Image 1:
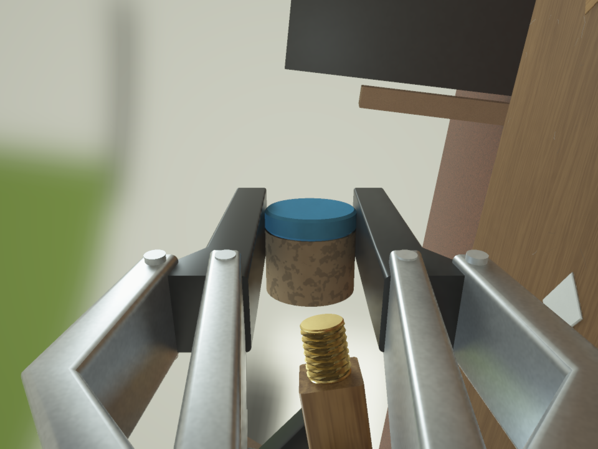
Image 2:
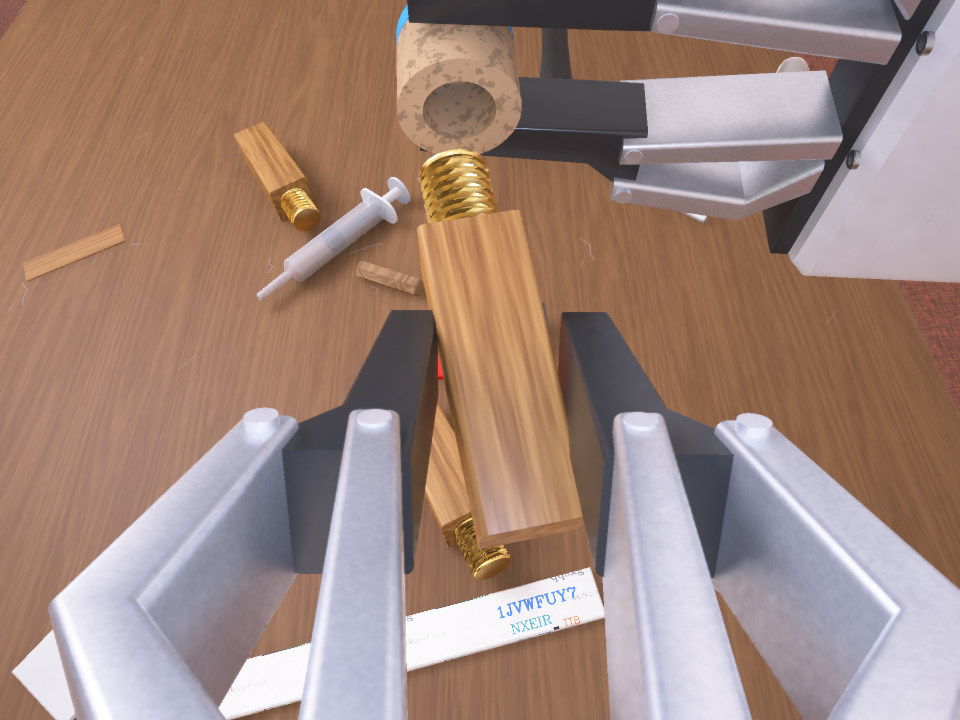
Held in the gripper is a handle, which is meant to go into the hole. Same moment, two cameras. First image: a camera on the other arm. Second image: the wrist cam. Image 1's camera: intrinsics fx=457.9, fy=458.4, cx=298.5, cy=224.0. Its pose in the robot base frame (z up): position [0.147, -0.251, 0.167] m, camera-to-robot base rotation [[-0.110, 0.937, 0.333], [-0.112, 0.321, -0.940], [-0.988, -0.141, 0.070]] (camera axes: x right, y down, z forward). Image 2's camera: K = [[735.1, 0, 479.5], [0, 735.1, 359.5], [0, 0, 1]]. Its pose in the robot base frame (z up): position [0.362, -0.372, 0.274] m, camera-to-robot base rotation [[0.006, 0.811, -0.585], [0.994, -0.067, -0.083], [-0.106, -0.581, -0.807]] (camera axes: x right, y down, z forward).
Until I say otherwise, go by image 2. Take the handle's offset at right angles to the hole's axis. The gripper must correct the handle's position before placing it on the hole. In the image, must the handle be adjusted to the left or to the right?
To the right

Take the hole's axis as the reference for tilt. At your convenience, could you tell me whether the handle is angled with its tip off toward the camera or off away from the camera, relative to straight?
Toward

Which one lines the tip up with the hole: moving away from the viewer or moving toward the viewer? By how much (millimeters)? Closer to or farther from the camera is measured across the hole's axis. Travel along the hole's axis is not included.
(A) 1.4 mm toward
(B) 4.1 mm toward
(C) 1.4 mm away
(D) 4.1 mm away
B

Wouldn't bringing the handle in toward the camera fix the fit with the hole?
Yes

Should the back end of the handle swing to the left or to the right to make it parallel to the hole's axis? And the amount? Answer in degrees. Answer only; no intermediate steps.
Left, 7.6 deg
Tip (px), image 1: (321, 321)
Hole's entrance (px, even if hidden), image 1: (309, 287)
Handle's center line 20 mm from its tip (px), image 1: (329, 375)
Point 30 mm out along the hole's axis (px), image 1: (309, 366)
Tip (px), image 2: (452, 169)
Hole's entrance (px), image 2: (459, 111)
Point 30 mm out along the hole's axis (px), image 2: (466, 211)
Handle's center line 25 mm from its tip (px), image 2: (473, 266)
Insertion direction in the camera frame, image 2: [-0.06, -0.87, 0.49]
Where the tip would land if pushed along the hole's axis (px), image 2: (450, 125)
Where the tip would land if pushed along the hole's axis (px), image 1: (322, 284)

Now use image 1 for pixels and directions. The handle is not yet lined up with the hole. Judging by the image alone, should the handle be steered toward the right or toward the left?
Toward the left
